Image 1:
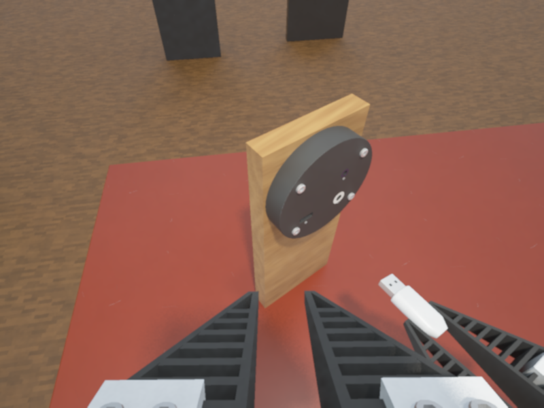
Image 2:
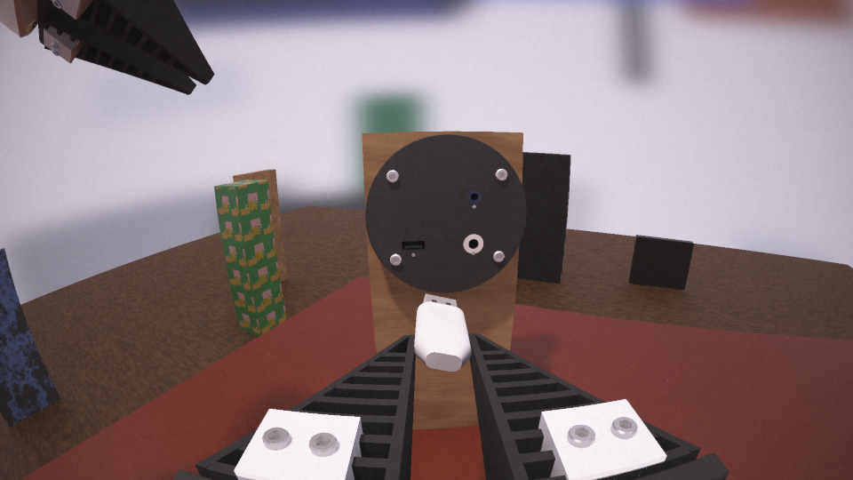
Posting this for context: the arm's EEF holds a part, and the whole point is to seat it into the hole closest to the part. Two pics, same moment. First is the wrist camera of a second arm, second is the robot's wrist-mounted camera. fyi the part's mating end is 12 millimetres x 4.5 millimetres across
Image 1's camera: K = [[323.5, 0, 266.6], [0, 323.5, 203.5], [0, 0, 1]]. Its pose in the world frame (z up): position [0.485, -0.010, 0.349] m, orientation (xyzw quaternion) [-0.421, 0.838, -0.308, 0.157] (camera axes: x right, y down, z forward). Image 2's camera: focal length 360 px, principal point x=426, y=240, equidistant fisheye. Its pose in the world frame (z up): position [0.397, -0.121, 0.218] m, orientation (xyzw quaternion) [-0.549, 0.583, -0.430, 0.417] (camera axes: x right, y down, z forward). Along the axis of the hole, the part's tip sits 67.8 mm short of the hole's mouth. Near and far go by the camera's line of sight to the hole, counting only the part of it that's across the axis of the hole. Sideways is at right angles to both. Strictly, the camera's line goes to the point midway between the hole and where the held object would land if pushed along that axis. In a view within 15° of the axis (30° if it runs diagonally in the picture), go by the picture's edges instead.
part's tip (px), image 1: x=385, y=278
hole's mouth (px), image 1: x=306, y=217
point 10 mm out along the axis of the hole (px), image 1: x=315, y=226
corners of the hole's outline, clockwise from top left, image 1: x=300, y=219, x=313, y=211, x=312, y=216, x=299, y=224
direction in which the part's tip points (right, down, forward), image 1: [-0.55, -0.59, 0.59]
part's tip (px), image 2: x=439, y=301
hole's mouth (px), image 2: x=413, y=245
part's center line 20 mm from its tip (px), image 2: x=441, y=325
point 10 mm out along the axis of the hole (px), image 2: x=413, y=251
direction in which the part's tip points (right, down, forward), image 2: [0.01, -0.22, 0.97]
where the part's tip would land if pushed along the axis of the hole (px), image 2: x=429, y=248
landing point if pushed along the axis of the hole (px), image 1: x=314, y=213
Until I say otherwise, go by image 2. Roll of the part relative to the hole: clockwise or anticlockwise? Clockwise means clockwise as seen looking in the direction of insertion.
clockwise
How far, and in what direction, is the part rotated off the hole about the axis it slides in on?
14 degrees clockwise
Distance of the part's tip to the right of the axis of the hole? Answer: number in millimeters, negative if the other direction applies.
8.6
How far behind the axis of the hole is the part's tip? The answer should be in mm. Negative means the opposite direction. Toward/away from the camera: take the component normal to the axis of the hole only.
2.4
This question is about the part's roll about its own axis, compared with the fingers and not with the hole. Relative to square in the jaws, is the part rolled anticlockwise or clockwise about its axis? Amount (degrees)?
clockwise, 14 degrees
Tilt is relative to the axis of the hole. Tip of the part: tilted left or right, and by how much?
Right by 3°
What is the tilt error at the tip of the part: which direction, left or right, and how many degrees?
Right, 3°
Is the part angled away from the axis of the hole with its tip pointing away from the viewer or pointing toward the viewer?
away
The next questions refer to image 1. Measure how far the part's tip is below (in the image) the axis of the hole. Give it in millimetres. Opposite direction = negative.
-6.7
